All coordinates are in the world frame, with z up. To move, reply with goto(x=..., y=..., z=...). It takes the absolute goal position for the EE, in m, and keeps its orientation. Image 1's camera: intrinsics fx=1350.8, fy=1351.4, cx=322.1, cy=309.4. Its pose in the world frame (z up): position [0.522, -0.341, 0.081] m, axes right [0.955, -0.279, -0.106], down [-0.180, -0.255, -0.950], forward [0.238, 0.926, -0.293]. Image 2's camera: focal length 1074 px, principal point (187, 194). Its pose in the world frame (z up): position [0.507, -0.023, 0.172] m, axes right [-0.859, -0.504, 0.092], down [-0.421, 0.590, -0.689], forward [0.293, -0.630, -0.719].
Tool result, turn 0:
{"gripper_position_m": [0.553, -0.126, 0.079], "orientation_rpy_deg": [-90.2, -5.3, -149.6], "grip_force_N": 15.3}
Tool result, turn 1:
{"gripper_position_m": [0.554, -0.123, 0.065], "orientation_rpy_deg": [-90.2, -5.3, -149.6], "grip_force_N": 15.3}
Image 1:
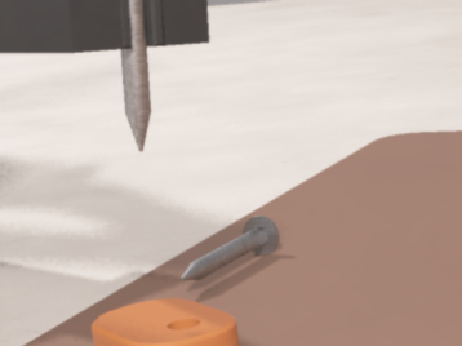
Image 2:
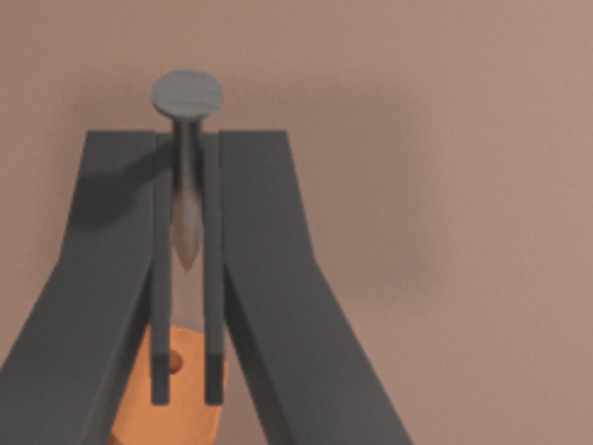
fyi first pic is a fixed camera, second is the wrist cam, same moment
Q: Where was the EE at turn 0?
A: [0.553, -0.126, 0.079]
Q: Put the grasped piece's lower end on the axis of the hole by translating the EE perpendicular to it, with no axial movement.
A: goto(x=0.556, y=-0.126, z=0.065)
